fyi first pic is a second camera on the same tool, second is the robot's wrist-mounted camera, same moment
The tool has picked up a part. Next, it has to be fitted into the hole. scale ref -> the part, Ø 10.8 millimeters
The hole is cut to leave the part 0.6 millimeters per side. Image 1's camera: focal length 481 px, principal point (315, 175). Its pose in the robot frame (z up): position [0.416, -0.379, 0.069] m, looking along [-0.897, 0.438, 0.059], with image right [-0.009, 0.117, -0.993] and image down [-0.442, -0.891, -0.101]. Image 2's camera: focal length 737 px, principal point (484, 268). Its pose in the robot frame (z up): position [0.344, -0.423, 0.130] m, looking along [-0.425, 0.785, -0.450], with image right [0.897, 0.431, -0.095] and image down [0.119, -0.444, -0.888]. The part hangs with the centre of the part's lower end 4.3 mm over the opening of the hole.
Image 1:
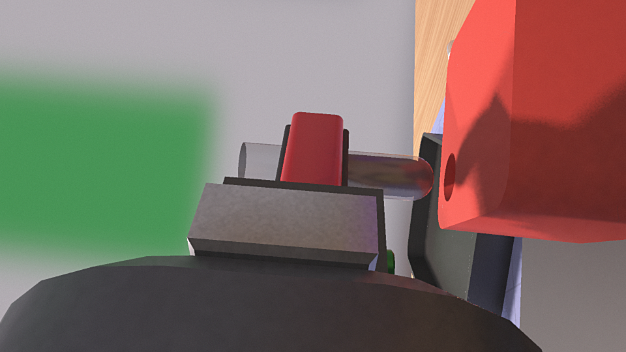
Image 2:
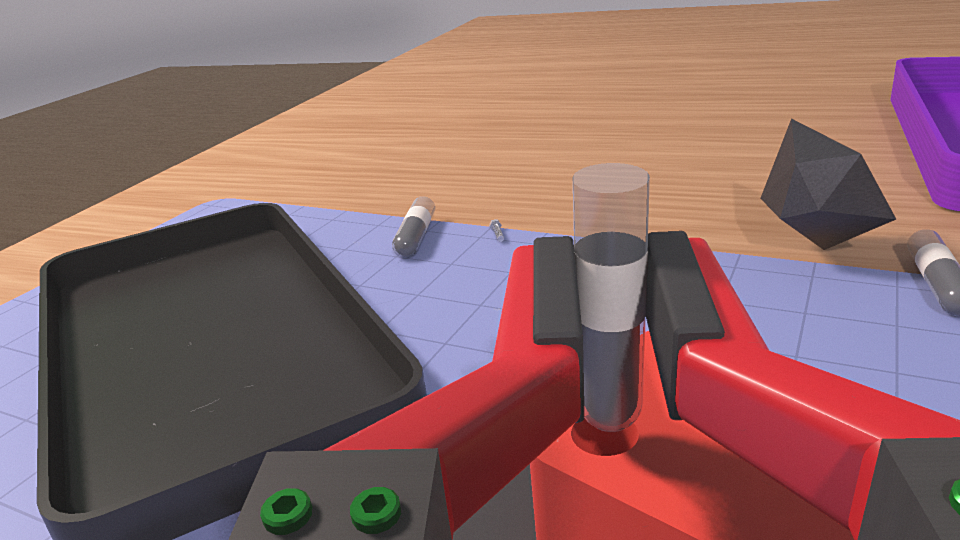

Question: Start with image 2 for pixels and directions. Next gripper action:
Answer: Tilt the part's back end 3° further from the camera, pivoting on its tip. Shift the part 1 mm to the left and 3 mm further from the camera. Then slide it straight in.
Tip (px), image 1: (432, 179)
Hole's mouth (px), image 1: (449, 177)
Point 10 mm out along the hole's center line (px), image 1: (407, 173)
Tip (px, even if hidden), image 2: (610, 423)
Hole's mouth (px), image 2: (604, 433)
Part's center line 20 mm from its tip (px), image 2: (610, 326)
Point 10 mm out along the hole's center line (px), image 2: (603, 387)
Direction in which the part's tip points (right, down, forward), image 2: [0.08, 0.87, 0.49]
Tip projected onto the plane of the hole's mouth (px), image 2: (610, 442)
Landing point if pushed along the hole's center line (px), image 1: (451, 181)
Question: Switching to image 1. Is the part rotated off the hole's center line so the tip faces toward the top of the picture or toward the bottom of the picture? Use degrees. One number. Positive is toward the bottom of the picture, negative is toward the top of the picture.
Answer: -1
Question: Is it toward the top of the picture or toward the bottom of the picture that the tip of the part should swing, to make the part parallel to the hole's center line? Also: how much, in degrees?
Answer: 1° down
